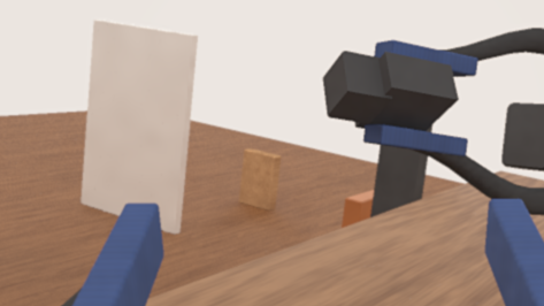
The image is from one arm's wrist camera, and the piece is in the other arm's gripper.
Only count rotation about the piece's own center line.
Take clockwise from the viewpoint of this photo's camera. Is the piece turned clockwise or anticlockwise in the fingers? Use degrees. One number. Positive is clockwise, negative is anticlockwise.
-32
